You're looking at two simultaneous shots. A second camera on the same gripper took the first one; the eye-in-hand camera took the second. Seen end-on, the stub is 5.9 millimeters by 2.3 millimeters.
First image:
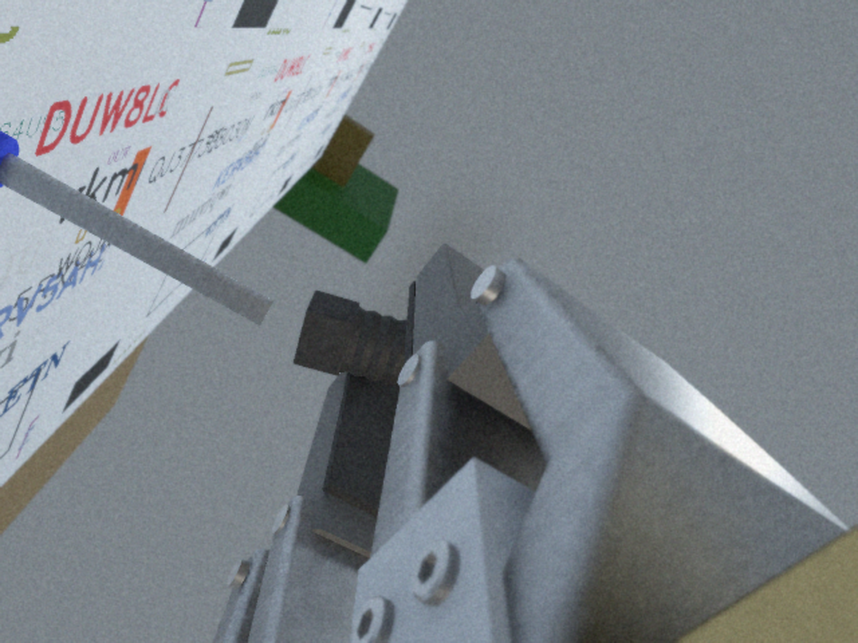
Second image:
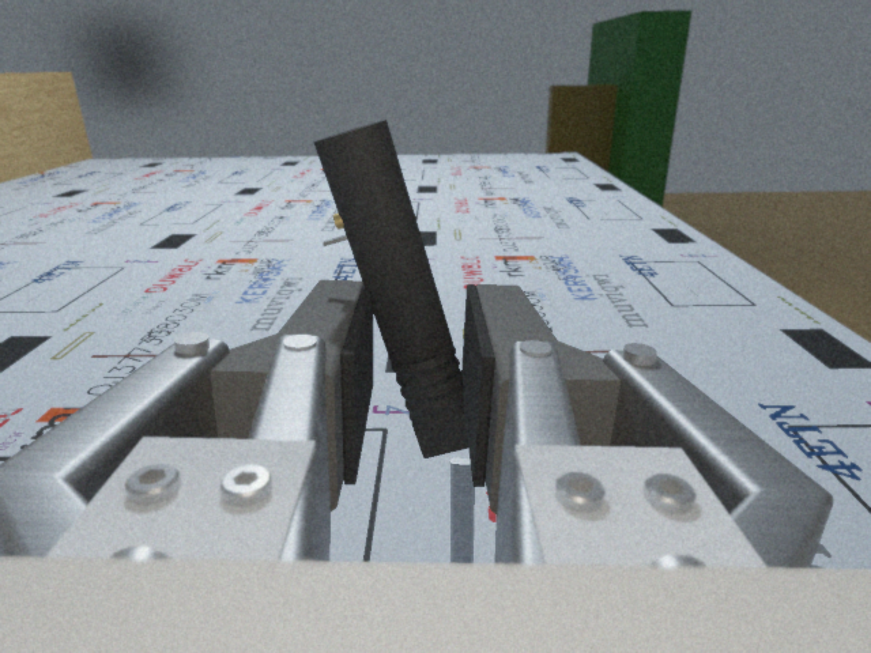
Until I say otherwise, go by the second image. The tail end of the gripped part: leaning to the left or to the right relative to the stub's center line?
Left

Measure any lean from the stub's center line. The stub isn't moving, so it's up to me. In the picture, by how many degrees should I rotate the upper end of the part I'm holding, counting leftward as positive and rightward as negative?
-15.1°

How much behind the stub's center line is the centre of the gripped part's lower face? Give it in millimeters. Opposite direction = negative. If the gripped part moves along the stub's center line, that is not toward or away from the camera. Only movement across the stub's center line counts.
-2.3

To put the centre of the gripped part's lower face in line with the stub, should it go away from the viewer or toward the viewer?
Away

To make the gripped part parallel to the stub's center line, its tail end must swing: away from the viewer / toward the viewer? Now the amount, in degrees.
Toward, 0.6°

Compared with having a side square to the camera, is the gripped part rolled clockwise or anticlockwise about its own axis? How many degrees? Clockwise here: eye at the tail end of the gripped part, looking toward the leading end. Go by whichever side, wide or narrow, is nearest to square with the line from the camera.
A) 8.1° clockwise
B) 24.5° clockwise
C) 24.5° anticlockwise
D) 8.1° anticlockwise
A

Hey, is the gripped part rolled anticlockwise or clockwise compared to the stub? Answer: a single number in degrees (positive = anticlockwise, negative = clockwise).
+6.4

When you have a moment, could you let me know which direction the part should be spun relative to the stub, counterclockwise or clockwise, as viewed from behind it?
Clockwise
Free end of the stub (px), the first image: (267, 313)
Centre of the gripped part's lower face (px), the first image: (303, 326)
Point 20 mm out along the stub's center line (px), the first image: (355, 362)
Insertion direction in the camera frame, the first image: [-0.83, -0.50, -0.23]
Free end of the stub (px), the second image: (462, 461)
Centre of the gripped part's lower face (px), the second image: (450, 441)
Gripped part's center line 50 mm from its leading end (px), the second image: (382, 229)
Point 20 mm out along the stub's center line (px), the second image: (463, 386)
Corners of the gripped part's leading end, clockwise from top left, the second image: (423, 436), (476, 423), (479, 446), (423, 460)
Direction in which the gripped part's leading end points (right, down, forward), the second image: [0.27, 0.88, 0.38]
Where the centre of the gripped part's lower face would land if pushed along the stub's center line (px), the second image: (450, 467)
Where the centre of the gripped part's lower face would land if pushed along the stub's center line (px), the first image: (270, 307)

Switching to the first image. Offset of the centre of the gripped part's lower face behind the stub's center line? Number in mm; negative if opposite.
-3.3
